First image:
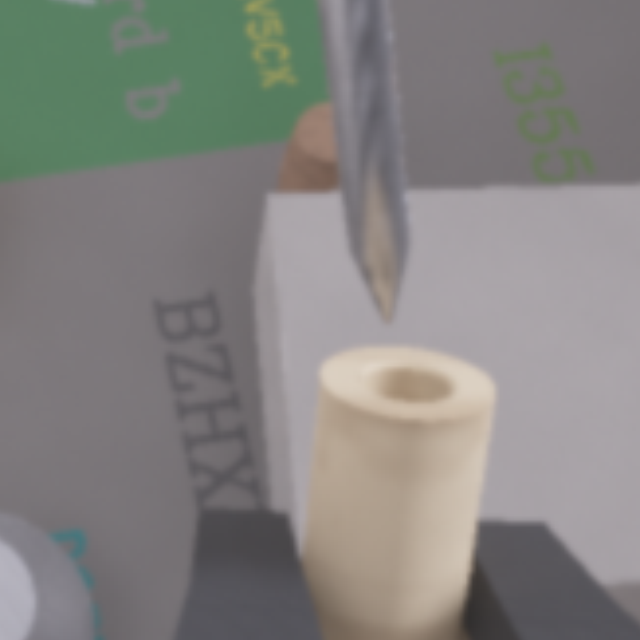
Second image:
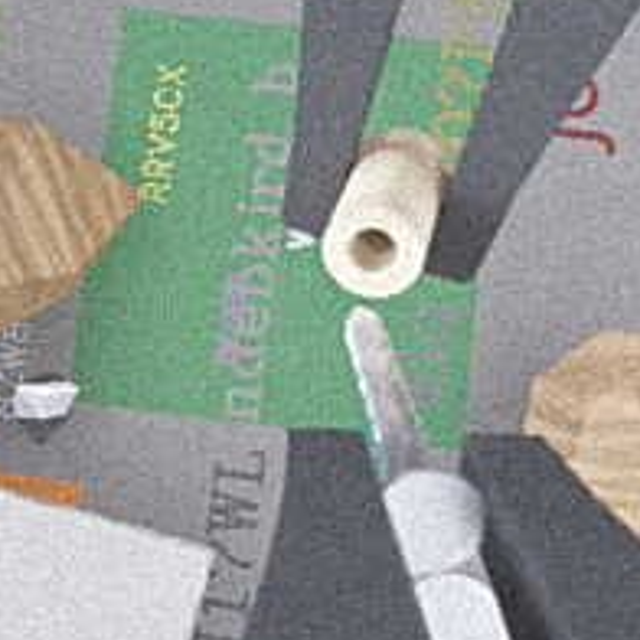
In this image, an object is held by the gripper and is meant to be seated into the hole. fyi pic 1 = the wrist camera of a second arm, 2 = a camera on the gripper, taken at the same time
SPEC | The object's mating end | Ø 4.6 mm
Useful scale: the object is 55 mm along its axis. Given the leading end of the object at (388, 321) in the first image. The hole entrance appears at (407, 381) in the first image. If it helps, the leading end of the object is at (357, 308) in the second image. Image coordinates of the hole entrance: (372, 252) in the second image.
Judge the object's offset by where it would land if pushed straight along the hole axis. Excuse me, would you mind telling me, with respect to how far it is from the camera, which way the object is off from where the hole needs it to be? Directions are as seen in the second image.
Too far from the camera

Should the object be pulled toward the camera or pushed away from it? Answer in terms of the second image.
pulled

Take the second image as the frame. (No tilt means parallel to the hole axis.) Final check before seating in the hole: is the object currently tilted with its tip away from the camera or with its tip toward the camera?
It is tilted with its tip 12° away from the camera.

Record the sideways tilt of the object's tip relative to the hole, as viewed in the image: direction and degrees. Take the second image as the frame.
Left, 13°
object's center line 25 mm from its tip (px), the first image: (353, 9)
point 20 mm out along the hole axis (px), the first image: (442, 104)
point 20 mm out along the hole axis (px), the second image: (344, 328)
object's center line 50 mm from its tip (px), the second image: (419, 497)
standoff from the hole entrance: 1.5 mm
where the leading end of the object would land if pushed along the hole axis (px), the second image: (359, 302)
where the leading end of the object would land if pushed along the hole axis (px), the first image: (385, 340)
